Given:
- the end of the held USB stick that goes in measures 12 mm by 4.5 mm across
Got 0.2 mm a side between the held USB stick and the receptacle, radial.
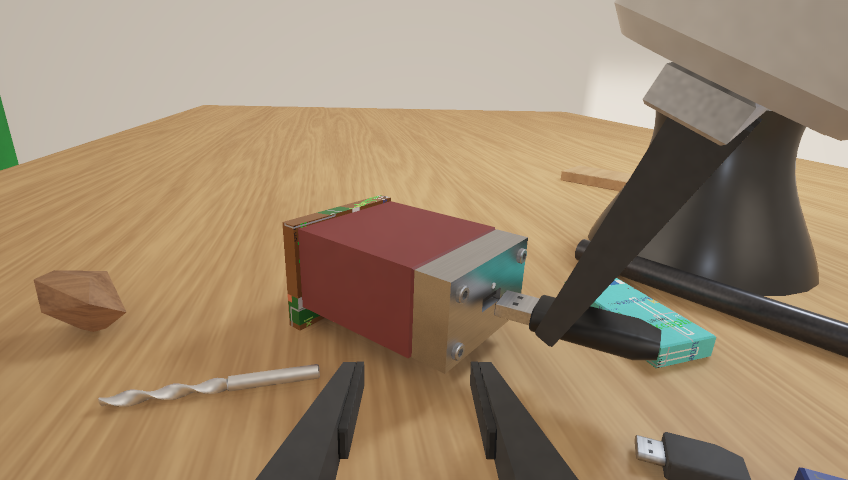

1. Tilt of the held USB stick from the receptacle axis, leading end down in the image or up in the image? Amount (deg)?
down, 4 degrees

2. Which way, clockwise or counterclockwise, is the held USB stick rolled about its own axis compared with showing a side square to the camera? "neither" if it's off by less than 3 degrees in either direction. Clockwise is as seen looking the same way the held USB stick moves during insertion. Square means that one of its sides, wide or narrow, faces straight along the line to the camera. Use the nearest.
counterclockwise

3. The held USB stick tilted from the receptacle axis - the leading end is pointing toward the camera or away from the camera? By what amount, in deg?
toward, 8 degrees

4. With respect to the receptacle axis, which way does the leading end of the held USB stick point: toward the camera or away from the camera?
toward
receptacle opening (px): [491, 299]
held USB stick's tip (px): [500, 302]
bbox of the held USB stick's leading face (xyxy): [493, 289, 506, 315]
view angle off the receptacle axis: 67 degrees
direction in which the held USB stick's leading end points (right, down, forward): [-0.88, -0.20, 0.43]
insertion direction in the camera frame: [-0.79, -0.24, 0.56]
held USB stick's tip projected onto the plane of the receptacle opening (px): [491, 299]
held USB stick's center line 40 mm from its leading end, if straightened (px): [625, 346]
